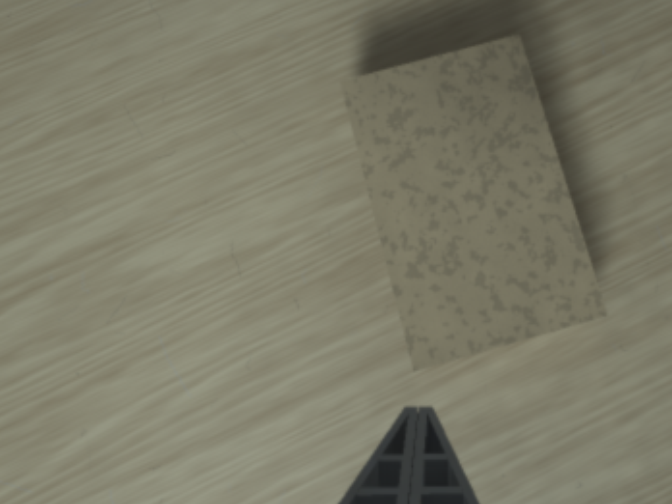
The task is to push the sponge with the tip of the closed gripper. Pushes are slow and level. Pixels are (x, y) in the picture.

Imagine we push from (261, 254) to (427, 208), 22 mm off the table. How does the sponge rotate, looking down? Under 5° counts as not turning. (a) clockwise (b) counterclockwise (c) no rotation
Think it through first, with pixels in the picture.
In the picture, it goes mostly right.
The center of mass is at (468, 199).
The push's line passes through the center of mass.
Pushing right, through the center of mass, slides it with almost no turn.
Answer: c
